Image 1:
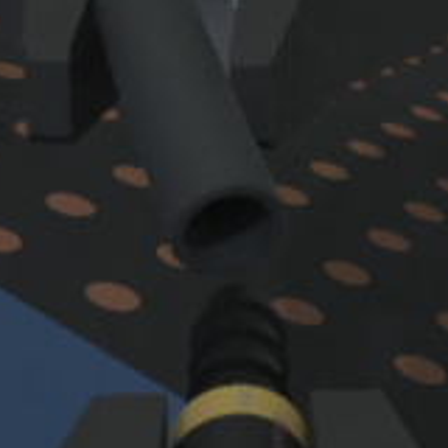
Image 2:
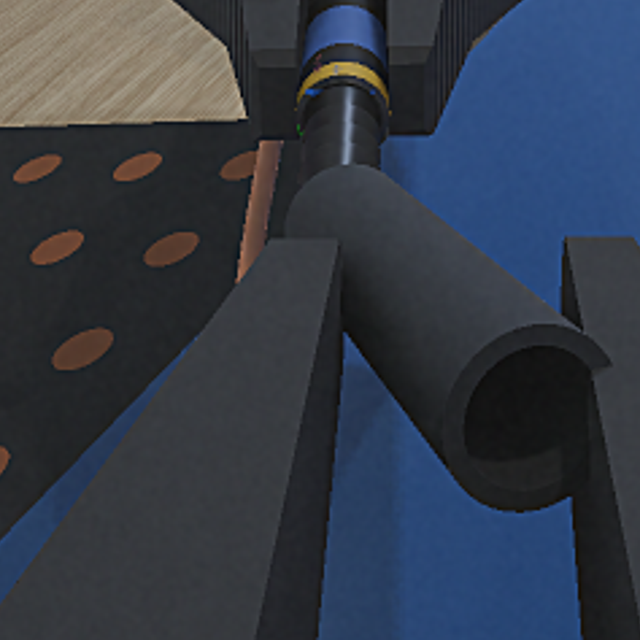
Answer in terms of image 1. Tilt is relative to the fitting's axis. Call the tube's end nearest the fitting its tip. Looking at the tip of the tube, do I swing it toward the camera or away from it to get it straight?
Toward
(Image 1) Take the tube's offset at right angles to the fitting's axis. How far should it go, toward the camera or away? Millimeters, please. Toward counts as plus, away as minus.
-3 mm
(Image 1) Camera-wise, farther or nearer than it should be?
Nearer
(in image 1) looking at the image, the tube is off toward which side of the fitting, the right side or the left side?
the left side
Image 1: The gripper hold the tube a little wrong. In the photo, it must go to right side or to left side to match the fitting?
Right side
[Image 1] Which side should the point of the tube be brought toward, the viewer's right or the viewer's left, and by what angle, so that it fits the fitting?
The viewer's left, 15°
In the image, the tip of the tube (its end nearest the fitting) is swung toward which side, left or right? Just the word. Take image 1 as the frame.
right
